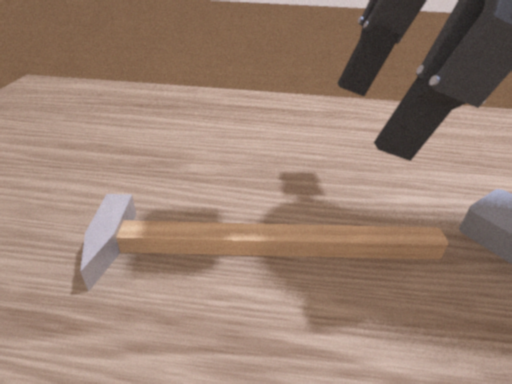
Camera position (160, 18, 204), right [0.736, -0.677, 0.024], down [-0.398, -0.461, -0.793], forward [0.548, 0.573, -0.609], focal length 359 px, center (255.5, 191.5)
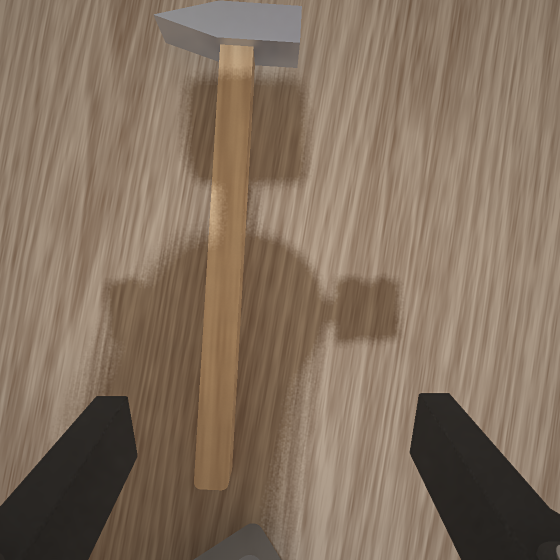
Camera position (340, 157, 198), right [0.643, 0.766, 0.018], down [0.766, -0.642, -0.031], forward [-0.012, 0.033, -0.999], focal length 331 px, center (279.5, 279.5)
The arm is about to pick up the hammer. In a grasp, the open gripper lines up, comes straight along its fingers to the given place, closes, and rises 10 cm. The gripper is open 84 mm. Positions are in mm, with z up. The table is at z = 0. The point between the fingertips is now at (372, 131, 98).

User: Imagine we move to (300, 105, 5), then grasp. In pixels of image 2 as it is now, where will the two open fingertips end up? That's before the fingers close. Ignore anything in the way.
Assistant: (87, 295) and (232, 294)

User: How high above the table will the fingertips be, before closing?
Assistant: 5 mm

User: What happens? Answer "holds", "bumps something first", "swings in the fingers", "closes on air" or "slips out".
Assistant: bumps something first

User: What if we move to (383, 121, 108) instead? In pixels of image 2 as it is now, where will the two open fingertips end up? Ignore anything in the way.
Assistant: (114, 502) and (430, 498)

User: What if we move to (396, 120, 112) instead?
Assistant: (138, 555) and (470, 549)

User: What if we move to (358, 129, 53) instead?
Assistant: (154, 363) and (348, 361)
